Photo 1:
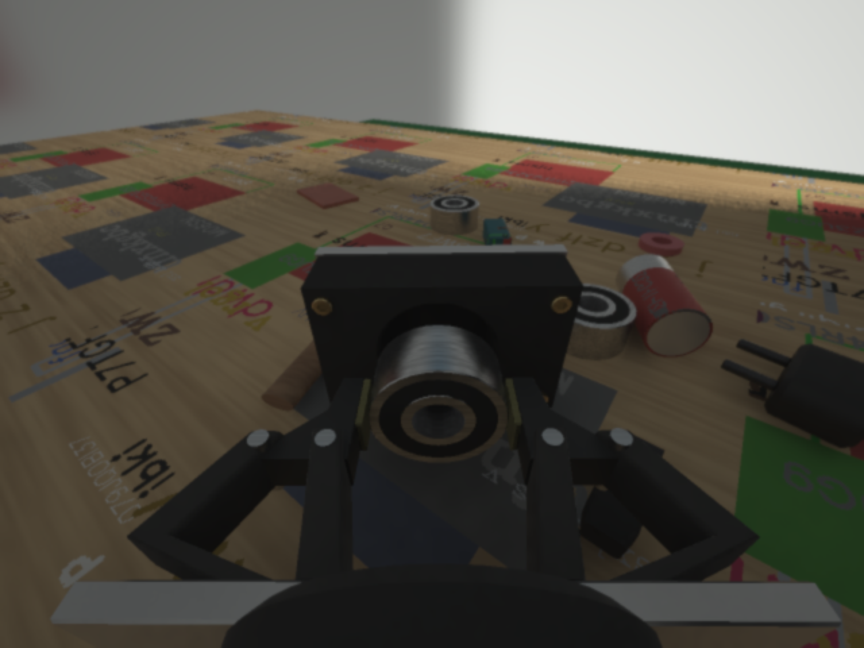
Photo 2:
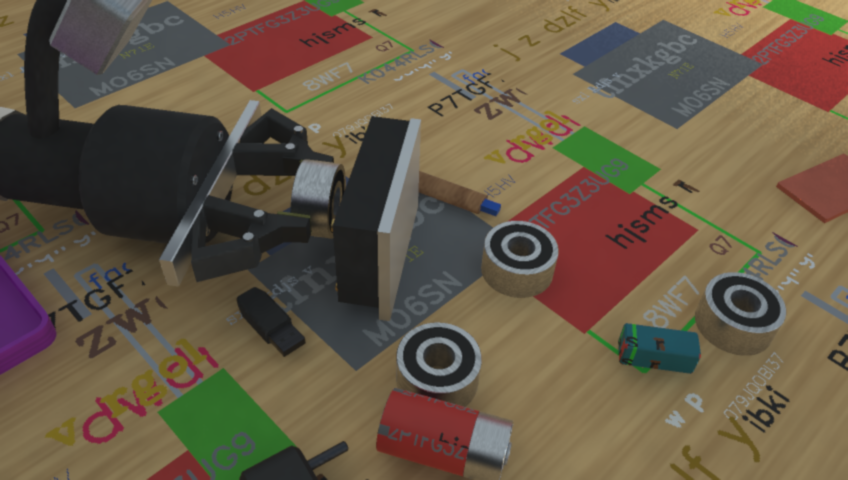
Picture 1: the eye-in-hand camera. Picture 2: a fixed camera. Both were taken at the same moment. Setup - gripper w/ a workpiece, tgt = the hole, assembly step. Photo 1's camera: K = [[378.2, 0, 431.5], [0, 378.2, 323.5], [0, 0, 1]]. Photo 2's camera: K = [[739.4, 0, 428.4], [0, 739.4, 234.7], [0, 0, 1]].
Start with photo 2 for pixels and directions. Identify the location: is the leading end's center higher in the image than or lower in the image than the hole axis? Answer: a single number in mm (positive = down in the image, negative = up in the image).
0.0

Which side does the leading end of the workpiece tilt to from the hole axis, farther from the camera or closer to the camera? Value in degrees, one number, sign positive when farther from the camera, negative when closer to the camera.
0
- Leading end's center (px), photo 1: (437, 374)
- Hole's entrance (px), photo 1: (437, 353)
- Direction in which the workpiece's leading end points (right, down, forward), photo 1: [0.01, -0.60, 0.80]
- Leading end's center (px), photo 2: (336, 201)
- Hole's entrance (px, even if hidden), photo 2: (355, 203)
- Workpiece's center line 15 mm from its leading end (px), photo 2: (306, 197)
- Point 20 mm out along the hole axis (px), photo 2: (315, 198)
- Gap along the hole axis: 9.4 mm
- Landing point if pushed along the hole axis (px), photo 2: (355, 203)
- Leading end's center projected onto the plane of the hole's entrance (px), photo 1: (437, 353)
